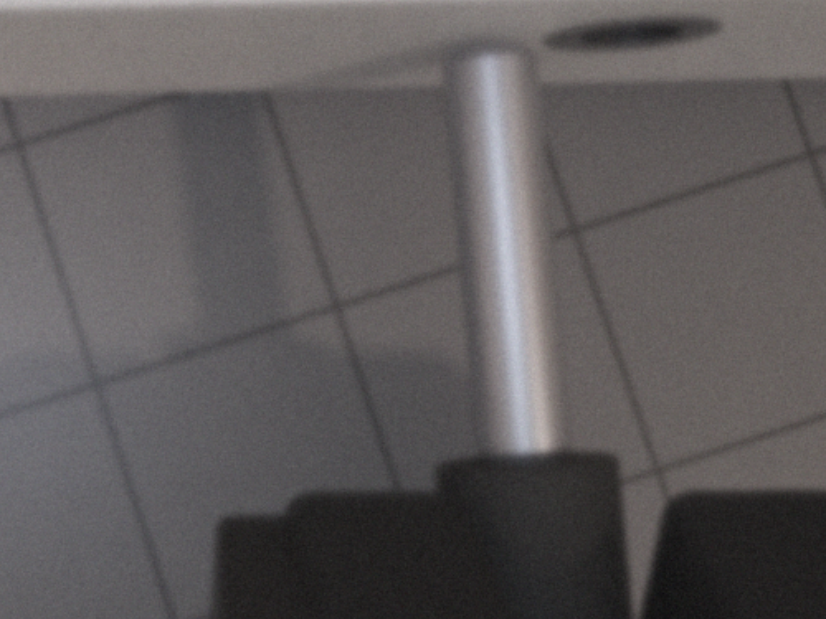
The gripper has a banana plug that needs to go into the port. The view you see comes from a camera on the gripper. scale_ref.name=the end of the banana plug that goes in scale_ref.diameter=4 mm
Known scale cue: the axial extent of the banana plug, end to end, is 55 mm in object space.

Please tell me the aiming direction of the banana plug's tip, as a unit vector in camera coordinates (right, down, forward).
[-0.09, -1.00, 0.01]

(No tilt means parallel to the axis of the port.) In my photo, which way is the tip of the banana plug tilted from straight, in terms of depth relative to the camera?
Toward the camera

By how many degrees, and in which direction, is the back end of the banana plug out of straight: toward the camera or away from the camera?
4°, away from the camera

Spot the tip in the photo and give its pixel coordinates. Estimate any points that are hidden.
[487, 47]

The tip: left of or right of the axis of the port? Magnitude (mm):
Left, 5.9 mm

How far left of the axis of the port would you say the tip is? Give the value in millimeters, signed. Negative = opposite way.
5.9

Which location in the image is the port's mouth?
[631, 33]

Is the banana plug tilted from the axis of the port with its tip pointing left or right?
Left

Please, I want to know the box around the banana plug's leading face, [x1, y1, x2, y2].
[454, 42, 521, 52]

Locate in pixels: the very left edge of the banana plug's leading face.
[454, 51]

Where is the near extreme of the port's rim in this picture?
[632, 24]

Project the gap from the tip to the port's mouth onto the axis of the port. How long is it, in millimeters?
0.3 mm

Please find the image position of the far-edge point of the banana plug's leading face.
[489, 51]
